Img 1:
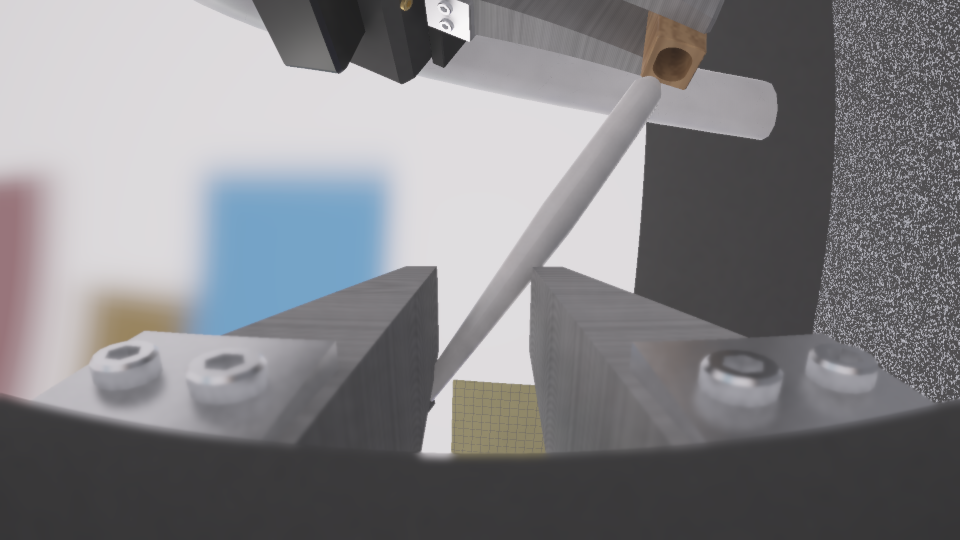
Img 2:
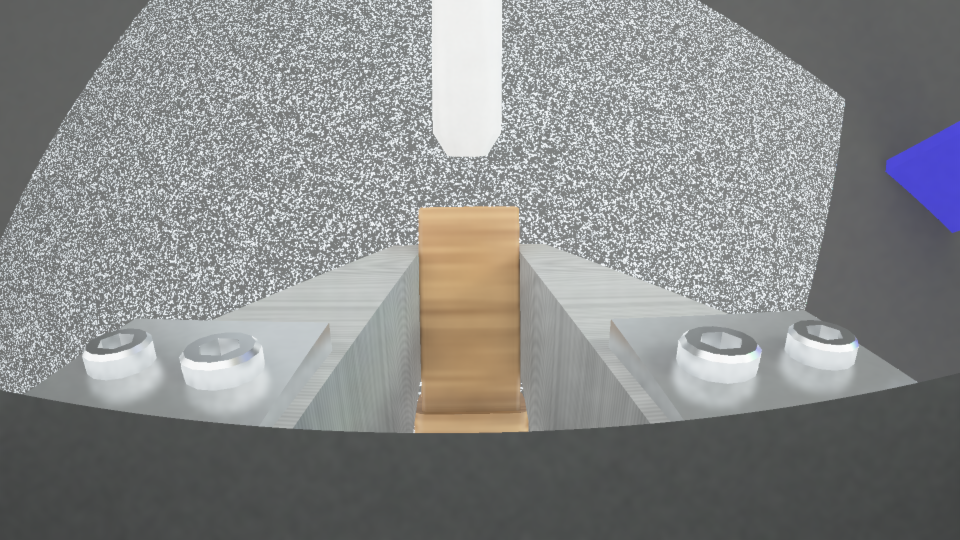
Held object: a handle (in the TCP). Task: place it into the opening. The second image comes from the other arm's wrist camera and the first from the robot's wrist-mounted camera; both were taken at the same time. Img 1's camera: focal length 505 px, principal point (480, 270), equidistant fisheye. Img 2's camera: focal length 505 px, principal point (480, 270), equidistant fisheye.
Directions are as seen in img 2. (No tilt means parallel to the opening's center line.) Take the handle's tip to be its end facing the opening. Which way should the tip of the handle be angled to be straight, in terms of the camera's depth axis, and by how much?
Toward the camera, 21°

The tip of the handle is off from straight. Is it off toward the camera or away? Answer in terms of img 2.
away

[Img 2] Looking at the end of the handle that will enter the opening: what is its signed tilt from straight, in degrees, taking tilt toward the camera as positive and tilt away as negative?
-21°

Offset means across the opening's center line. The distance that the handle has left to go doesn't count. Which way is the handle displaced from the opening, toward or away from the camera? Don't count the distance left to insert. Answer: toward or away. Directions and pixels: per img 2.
toward

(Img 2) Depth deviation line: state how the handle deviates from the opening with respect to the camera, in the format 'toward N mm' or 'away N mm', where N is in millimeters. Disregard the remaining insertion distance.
toward 5 mm
